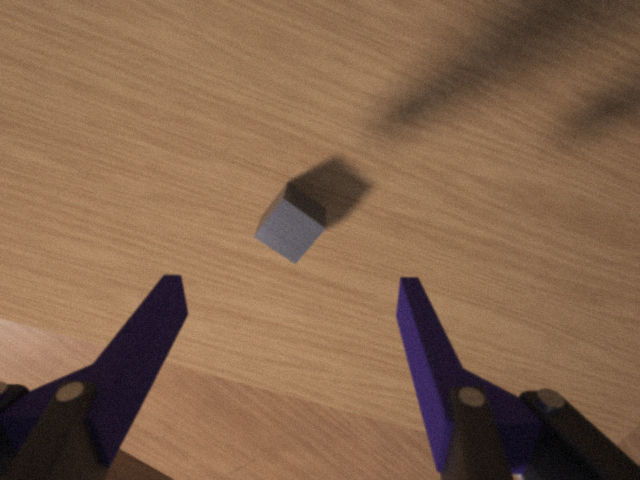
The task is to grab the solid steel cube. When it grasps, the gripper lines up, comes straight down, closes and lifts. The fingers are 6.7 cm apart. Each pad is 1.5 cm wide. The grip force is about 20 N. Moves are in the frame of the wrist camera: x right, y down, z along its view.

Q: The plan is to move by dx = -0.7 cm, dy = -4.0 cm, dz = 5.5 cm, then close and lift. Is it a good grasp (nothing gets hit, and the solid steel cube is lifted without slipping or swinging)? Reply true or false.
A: false
